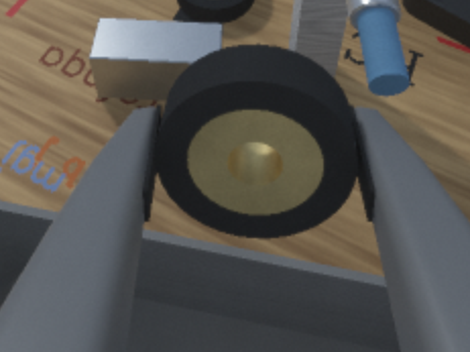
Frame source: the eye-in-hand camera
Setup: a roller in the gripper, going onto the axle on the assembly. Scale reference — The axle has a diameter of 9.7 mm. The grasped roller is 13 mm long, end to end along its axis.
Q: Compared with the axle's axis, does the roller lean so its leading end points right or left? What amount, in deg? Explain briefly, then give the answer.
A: Leading end at (257,120)
10 mm back along its center line: (255,153)
If it were straight, that would be at (258,163)
The difference has a component of 1.0 px left
At about 4.65 px/mm, that's 1.0 / 4.65 = 0.2 mm
Its tail end leans asin(0.2 / 10) = 1° that way, so its leading end points right
Answer: right, 1°

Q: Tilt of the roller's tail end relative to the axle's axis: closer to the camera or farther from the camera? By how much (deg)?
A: closer, 20°

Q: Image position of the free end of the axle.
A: (389,85)

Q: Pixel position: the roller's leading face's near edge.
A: (245,42)

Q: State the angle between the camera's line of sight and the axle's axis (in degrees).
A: 59°

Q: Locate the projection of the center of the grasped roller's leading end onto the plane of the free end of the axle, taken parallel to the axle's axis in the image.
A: (256,87)
